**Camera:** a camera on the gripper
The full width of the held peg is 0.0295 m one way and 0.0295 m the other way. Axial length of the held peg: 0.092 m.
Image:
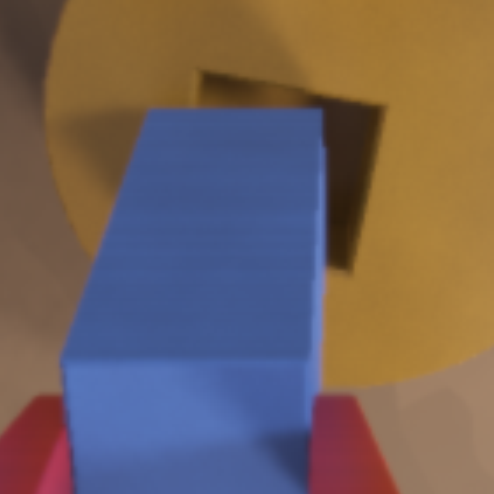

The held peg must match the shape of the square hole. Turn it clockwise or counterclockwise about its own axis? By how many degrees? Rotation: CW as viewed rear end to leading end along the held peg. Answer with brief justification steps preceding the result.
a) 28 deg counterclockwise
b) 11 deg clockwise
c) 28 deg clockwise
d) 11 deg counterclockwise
Across its leading end, its midline runs from (158, 188) to (319, 188)
Matched to the square hole, that would run from (159, 173) to (318, 202)
So it's rolled about 11° counterclockwise
=> b
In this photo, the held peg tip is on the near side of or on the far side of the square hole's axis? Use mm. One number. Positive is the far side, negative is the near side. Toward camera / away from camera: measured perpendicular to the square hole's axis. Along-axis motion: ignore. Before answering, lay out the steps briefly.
Leading end at (239, 188), square hole at (275, 176)
Gap along the axis ≈ 3.8 mm
Pushed straight in, it lands at (240, 180)
Its miss has a component of 8.4 px to the far side
Scale that way ≈ 5.28 px/mm
Offset = 8.4 / 5.28 = 1.6 mm
=> 1.6
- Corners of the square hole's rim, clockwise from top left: (198, 74), (381, 108), (347, 273), (172, 242)
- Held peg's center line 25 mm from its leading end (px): (229, 245)
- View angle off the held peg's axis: 22 deg
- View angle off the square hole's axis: 21 deg
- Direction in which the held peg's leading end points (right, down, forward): [0.00, -0.45, 0.89]
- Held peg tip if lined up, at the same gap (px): (274, 184)
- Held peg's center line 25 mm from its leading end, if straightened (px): (229, 245)
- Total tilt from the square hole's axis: 0 deg
